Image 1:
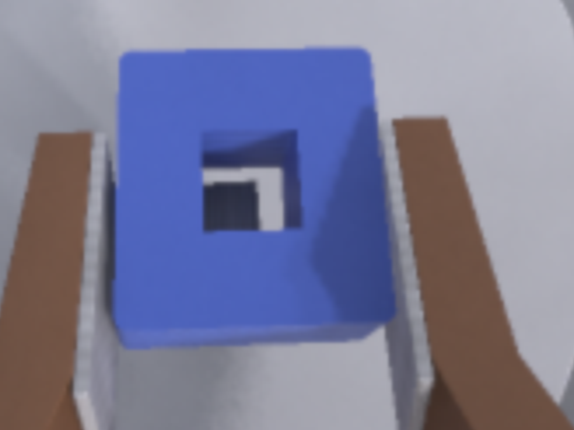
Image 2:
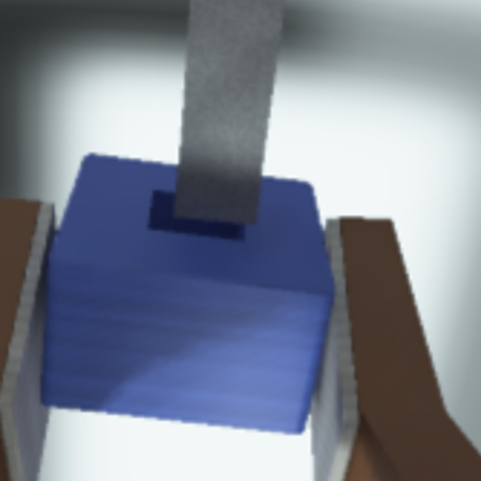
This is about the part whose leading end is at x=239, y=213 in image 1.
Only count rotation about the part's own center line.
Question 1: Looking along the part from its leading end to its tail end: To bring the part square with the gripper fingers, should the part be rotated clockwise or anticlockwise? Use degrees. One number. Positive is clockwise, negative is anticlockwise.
0.0
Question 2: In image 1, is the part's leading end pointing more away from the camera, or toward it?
away
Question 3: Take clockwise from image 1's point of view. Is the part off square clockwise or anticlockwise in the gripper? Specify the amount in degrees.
0.0°
